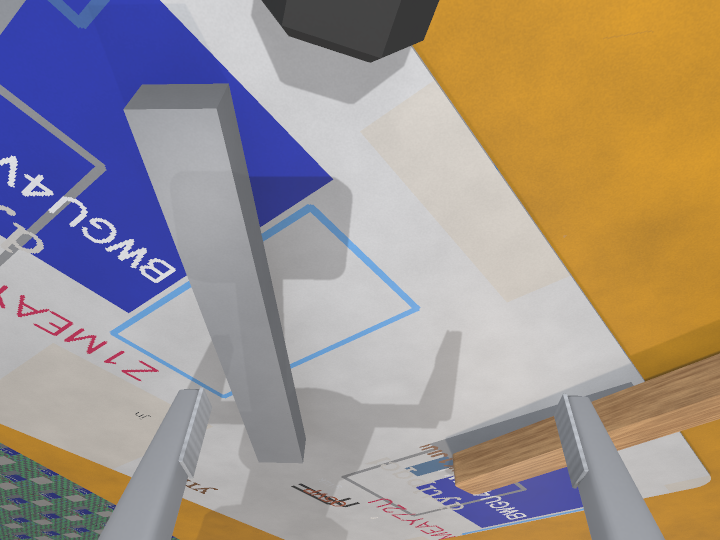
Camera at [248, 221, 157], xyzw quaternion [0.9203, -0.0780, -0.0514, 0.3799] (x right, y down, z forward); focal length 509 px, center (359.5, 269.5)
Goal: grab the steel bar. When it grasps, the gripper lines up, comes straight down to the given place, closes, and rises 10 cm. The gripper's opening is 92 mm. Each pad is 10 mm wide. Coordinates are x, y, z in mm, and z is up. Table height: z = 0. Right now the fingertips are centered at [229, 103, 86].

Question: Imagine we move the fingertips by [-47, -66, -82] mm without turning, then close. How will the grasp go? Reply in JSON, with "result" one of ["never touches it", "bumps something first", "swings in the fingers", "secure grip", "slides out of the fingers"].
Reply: {"result": "secure grip"}

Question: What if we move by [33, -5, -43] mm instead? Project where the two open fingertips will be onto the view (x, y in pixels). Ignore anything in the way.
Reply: [342, 281] and [632, 283]

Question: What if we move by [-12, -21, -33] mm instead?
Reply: [225, 346] and [493, 350]

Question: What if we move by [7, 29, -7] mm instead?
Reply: [194, 303] and [594, 308]
